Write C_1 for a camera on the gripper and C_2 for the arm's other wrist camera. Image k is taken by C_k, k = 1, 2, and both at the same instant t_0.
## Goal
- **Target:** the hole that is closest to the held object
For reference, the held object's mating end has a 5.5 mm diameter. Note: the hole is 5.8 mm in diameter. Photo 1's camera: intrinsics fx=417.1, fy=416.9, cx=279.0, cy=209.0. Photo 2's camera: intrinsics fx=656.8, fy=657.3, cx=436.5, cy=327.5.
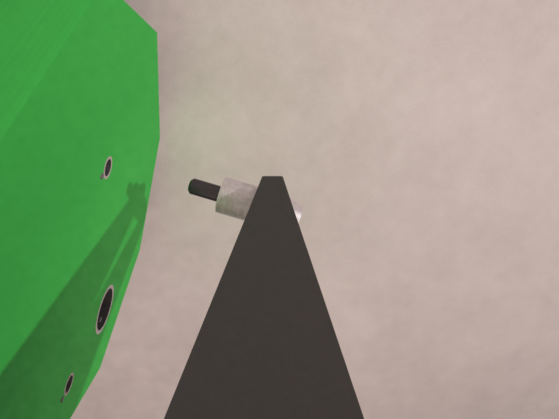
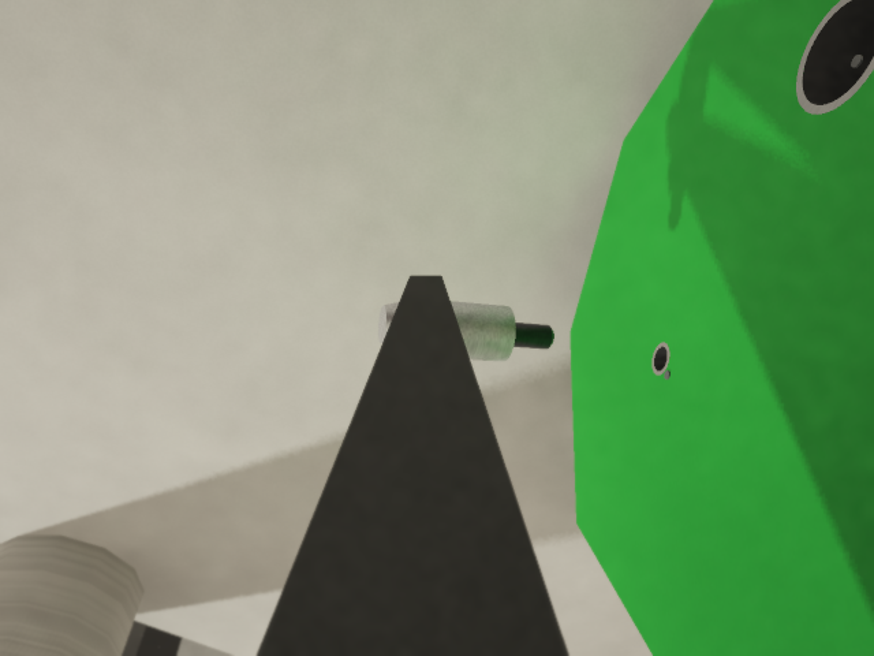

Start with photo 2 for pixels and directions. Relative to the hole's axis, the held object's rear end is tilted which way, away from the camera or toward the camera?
Toward
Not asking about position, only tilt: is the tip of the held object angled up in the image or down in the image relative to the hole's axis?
Up
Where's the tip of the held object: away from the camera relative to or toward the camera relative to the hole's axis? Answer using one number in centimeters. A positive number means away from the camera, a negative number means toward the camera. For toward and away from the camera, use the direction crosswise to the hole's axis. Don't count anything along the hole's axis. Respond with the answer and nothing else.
0.0
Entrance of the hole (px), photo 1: [107, 167]
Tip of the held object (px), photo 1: [190, 185]
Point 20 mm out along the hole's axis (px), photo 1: [169, 181]
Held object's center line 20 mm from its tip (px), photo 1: [247, 202]
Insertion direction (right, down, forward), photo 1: [-0.97, -0.21, -0.12]
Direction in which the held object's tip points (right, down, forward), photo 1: [-0.96, -0.28, 0.02]
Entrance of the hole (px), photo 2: [660, 358]
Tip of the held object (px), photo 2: [550, 337]
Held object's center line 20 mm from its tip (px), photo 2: [465, 330]
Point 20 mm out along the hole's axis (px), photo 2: [579, 343]
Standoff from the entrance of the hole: 2.7 cm
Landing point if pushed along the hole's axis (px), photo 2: [660, 358]
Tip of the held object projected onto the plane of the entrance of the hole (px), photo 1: [108, 167]
